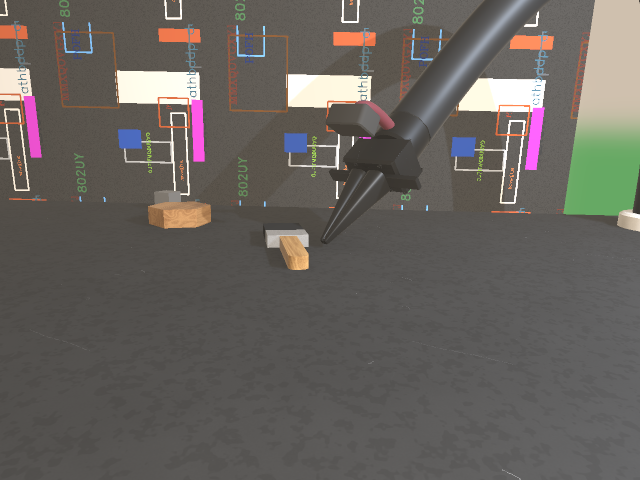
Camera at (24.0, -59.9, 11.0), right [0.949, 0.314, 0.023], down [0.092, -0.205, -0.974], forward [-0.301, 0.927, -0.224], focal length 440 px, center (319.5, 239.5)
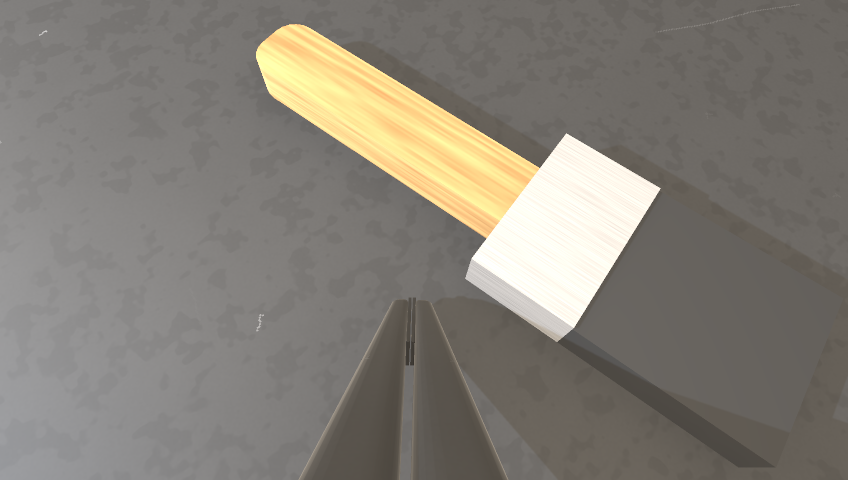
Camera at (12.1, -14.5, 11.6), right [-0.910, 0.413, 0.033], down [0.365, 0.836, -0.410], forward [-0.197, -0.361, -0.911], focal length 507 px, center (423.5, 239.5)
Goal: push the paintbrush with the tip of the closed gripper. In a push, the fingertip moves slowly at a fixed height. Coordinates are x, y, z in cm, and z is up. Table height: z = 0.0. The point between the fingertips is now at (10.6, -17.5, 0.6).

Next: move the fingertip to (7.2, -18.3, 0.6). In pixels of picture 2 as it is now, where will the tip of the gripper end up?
(525, 223)

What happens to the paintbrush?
It slides along with almost no turn.

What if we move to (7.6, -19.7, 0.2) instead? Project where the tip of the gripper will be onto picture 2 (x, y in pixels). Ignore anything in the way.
(483, 190)

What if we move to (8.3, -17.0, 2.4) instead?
(532, 255)

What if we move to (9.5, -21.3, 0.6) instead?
(392, 157)

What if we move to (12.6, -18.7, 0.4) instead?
(311, 297)

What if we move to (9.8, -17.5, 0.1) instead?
(443, 300)
